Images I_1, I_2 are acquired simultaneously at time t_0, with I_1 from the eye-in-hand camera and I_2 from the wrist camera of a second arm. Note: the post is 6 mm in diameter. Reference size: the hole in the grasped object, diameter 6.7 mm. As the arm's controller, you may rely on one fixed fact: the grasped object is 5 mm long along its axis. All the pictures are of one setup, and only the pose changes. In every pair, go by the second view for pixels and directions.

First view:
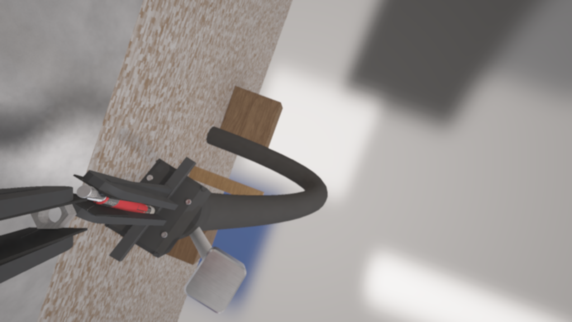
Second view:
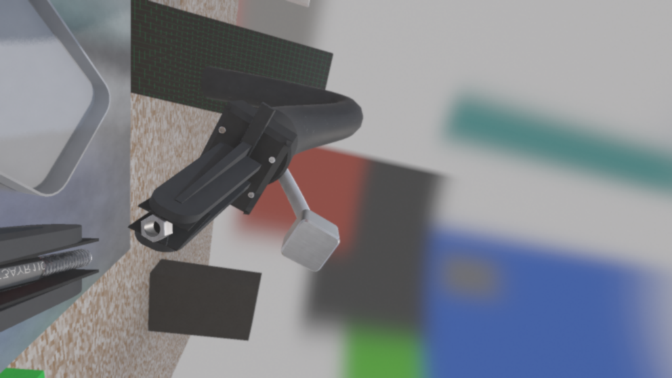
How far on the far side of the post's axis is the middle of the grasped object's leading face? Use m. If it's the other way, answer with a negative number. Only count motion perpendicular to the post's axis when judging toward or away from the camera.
-0.011
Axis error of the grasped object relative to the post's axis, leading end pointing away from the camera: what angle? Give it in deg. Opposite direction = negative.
6
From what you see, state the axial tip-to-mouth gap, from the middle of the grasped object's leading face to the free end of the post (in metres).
0.020 m

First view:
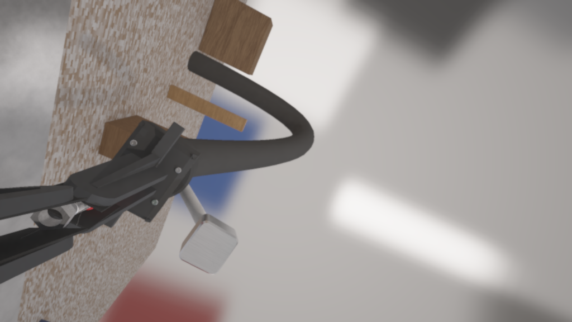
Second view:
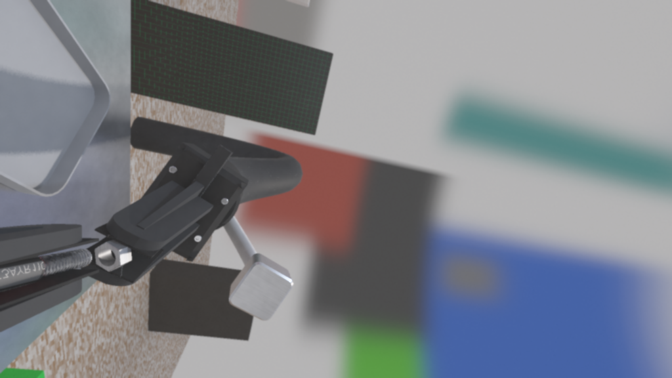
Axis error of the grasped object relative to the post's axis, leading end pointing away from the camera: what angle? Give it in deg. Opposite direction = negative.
9
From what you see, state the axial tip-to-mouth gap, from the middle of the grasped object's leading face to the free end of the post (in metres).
0.010 m

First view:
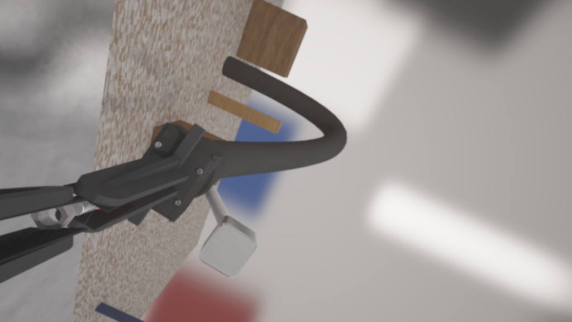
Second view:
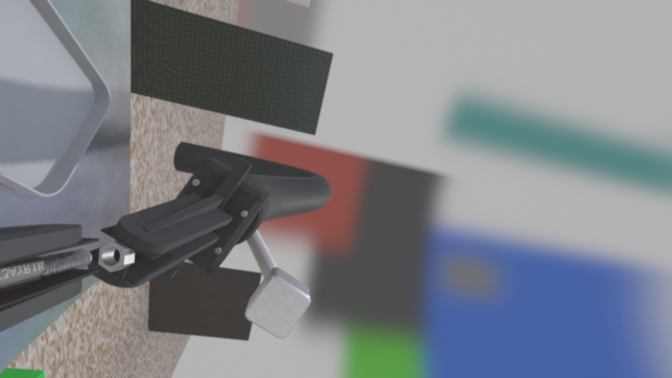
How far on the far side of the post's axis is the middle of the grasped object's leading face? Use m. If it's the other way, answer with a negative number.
0.000
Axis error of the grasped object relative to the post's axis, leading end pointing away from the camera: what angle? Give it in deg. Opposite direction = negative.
3
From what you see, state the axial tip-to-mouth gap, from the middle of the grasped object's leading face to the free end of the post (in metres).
0.011 m

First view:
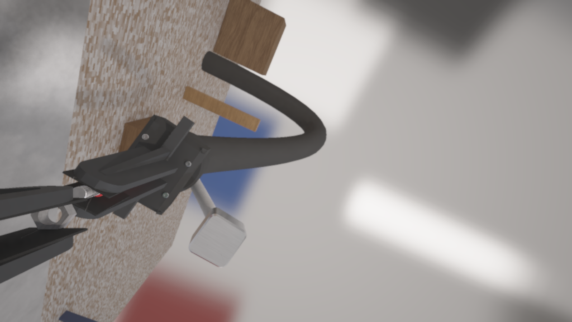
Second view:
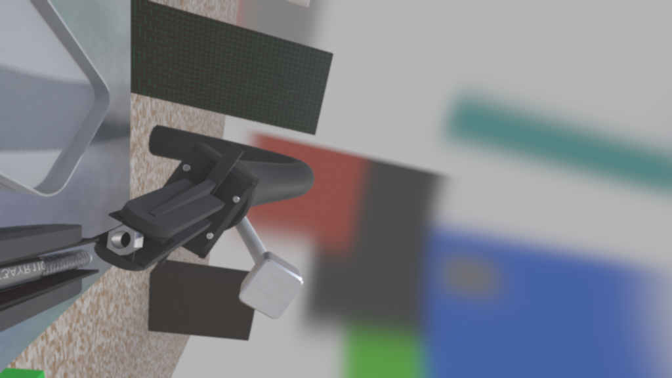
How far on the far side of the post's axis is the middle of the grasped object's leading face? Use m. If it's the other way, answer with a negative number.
-0.004
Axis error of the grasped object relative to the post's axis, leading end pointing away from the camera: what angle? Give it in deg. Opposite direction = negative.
-5
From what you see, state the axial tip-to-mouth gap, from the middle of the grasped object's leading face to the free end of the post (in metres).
0.012 m
